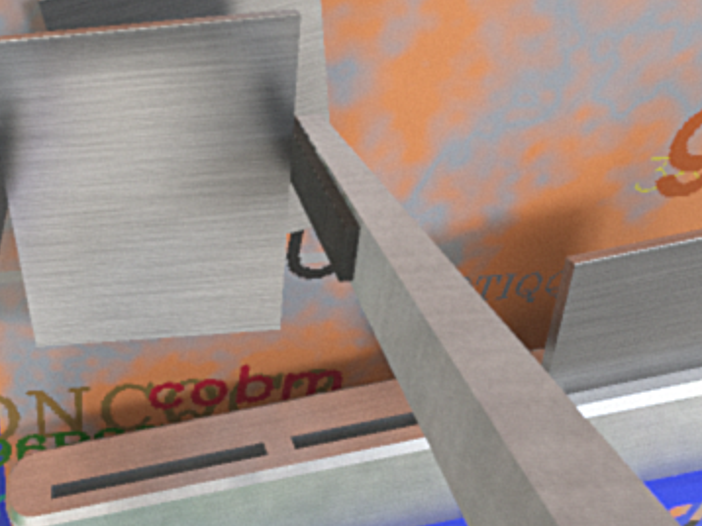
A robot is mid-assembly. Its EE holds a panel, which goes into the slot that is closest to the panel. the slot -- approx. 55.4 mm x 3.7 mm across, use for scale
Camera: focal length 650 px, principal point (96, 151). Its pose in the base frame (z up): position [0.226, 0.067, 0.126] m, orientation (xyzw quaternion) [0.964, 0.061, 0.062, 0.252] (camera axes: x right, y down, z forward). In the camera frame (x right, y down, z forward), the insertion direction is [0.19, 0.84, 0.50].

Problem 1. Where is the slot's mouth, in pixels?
(158, 470)
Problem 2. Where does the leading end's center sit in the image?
(156, 334)
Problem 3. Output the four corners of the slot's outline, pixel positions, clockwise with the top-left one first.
(50, 485), (263, 442), (268, 455), (51, 499)
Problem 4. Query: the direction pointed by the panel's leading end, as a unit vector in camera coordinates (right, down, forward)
[0.09, 0.86, 0.50]
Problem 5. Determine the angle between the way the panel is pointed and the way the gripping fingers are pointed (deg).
90 degrees
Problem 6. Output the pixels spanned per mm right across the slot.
4.0
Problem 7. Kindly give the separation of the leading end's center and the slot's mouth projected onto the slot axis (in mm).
42.3 mm
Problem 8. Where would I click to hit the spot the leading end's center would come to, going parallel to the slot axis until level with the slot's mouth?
(179, 449)
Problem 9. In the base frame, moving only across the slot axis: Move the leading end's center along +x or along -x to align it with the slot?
-x
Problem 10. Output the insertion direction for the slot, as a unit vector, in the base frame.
[0.33, -0.94, 0.00]
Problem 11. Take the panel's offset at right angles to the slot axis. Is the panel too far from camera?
Yes
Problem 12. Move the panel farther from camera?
No
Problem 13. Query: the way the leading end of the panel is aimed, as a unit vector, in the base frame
[0.24, -0.97, 0.00]
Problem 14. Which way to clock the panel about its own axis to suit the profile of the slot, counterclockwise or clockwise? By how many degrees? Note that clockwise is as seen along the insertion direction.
Counterclockwise, 5 degrees
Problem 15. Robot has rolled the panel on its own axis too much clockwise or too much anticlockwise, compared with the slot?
clockwise
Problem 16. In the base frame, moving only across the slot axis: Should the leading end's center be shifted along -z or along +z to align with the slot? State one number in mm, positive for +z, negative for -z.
+4.5
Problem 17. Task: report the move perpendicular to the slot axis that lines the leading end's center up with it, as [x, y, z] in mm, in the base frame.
[-6.2, -2.2, 4.5]
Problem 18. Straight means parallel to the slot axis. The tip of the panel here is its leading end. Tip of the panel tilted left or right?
Left
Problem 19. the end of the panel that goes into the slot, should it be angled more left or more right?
right
